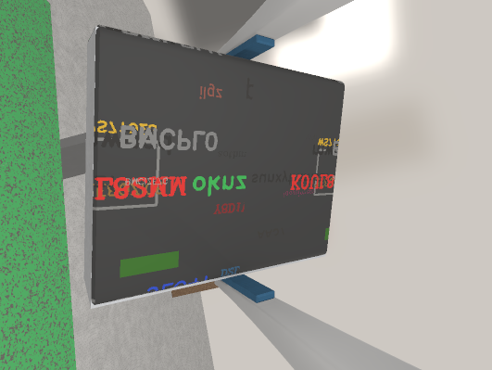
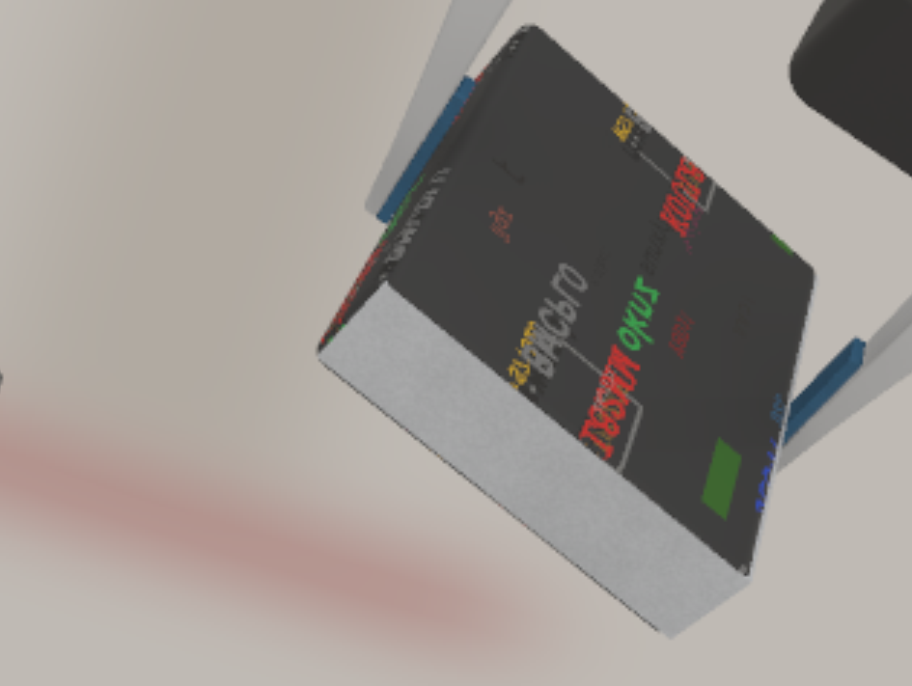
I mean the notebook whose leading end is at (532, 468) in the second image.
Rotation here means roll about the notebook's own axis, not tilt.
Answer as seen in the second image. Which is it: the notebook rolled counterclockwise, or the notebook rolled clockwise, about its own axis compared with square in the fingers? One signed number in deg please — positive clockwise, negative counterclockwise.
7

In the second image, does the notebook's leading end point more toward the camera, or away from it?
toward

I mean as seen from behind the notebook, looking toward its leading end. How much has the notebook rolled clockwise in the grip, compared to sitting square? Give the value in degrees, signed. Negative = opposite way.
-7

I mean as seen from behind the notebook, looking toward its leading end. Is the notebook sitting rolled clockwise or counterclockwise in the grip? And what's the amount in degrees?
counterclockwise, 7°
